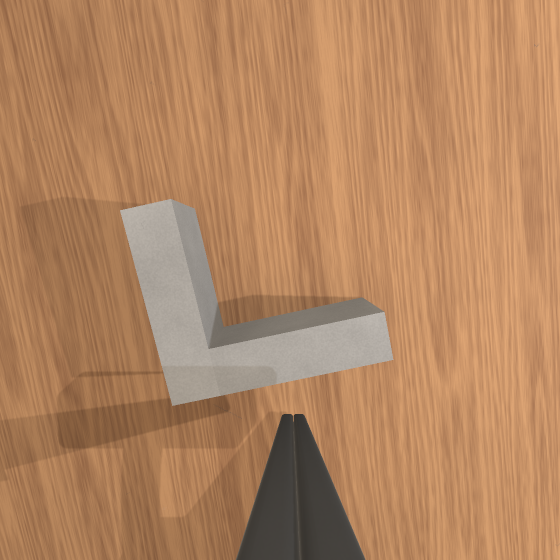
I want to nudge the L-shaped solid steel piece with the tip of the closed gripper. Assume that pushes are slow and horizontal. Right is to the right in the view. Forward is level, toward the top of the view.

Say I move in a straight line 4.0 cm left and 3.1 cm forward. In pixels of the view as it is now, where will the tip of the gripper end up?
(195, 349)

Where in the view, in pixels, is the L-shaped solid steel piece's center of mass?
(238, 319)

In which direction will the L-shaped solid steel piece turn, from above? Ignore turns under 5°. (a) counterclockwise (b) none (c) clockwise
c

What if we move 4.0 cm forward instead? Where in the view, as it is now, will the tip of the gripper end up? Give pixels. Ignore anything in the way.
(293, 327)

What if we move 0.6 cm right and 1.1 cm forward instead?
(308, 395)

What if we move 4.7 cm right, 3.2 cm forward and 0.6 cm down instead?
(403, 342)

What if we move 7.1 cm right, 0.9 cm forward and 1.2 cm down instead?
(449, 387)
